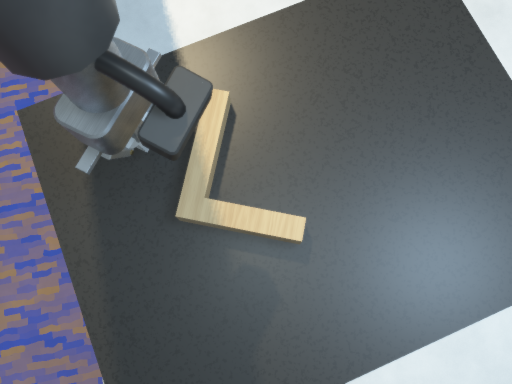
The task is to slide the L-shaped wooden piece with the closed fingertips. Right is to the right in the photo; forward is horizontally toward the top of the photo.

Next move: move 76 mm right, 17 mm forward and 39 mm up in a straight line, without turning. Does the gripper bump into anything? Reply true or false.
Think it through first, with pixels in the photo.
Path of the gripper's tip: [145, 143] to [219, 110]
Height above the table: 15 mm to 54 mm
Nothing is in the way.
Answer: false
